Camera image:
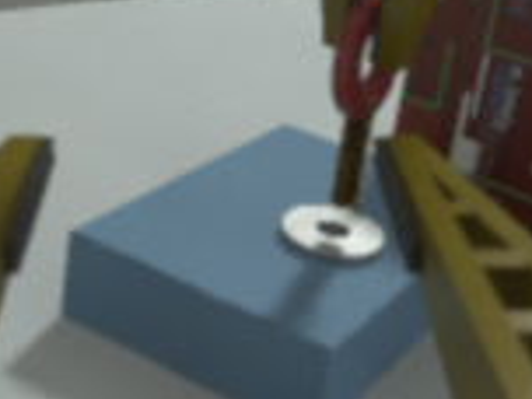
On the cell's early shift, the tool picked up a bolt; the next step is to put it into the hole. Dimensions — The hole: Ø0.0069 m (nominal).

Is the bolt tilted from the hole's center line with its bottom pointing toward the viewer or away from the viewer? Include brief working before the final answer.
If it were straight, the bolt would be seen about 65° from end-on
It's seen about 70° from end-on
Its tail end leans 70 - 65 = 5° away from the viewer, so its bottom points toward the viewer
=> toward

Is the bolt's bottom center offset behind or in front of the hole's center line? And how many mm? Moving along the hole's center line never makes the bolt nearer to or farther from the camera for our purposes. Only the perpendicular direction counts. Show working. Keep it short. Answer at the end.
Bottom at [343, 205], hole at [333, 229]
Gap along the axis ≈ 6.0 mm
Pushed straight in, it lands at [338, 232]
Its miss has a component of 2.4 px toward the viewer
Scale that way ≈ 2.25 px/mm
Offset = 2.4 / 2.25 = 1.1 mm
=> 1.1 mm in front

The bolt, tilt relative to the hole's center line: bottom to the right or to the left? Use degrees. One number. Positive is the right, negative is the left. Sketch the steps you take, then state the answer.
Bottom at [343, 205]
30 mm back along its center line: [369, 56]
If it were straight, that would be at [371, 60]
The difference has a component of 3.4 px to the left
At about 5.4 px/mm, that's 3.4 / 5.4 = 0.6 mm
Its tail end leans asin(0.6 / 30) = 1° that way, so its bottom points to the right
=> 1
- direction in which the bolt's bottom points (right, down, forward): [-0.13, 0.95, 0.27]
